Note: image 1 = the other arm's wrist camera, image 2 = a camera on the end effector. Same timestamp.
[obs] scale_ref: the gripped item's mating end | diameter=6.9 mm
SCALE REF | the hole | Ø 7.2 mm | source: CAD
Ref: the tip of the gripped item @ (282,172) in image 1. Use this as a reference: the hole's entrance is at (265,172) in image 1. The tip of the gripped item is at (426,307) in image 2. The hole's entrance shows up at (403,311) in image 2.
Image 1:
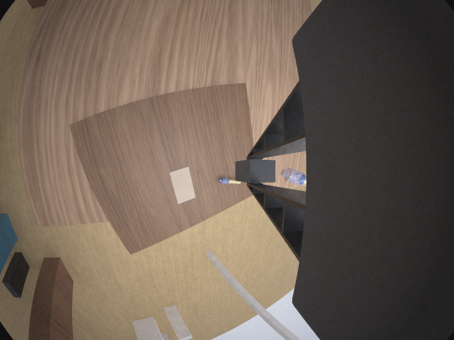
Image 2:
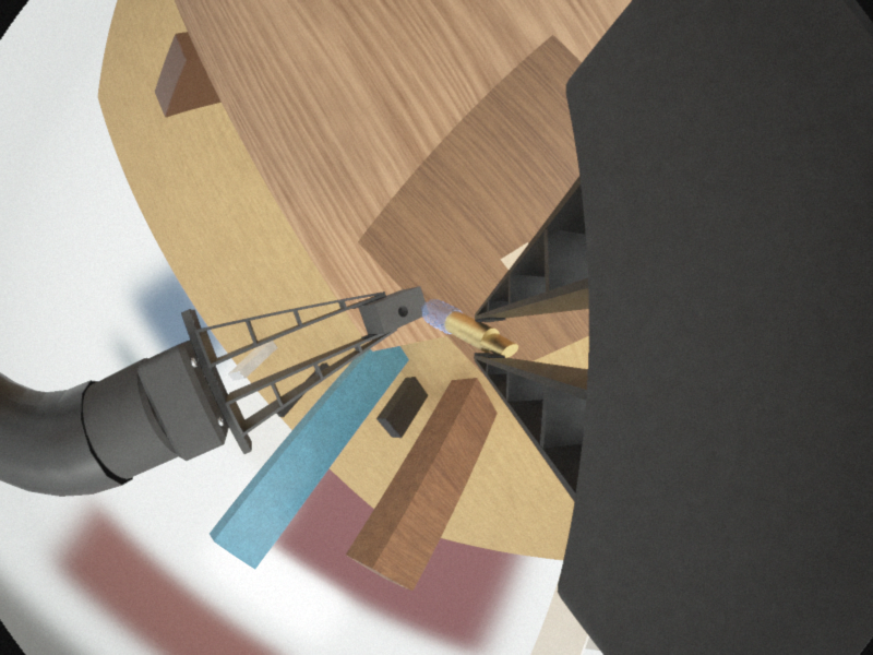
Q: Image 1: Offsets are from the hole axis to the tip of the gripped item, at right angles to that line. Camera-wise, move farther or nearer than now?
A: Nearer
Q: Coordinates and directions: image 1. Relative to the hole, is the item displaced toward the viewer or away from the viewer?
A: Away from the viewer
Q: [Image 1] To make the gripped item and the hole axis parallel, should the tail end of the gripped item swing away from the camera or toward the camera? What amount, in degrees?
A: 9° away
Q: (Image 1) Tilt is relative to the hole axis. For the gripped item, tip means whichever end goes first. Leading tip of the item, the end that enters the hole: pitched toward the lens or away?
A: Away
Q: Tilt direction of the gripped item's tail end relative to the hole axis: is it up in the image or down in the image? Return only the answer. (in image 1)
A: Down
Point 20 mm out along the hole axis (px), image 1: (283,172)
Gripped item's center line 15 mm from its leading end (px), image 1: (294,176)
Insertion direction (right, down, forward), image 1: [-0.95, 0.00, -0.32]
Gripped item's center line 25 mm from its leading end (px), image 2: (453,321)
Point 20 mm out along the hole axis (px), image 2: (422,309)
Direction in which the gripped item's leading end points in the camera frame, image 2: [-0.57, -0.33, 0.75]
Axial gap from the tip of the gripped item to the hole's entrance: 20.9 mm
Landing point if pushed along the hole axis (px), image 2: (406,309)
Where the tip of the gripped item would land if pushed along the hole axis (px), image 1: (264,172)
